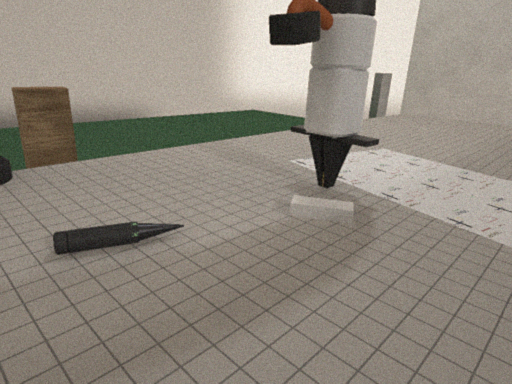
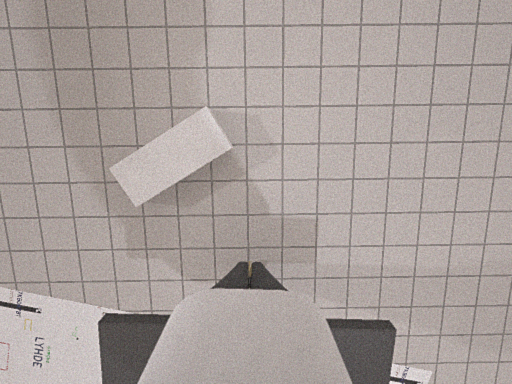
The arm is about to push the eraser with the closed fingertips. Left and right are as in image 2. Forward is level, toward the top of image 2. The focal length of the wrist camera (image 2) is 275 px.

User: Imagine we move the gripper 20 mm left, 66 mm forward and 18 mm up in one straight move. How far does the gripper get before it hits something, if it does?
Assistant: All the way
